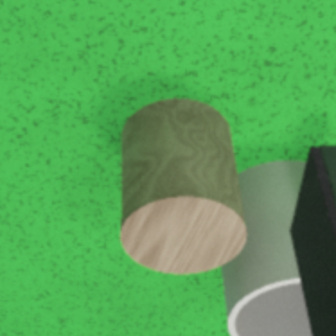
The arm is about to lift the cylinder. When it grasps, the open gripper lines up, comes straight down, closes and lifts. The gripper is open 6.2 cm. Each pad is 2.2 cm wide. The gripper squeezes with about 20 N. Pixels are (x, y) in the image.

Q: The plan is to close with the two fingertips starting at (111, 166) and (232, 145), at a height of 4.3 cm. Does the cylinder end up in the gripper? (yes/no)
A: no
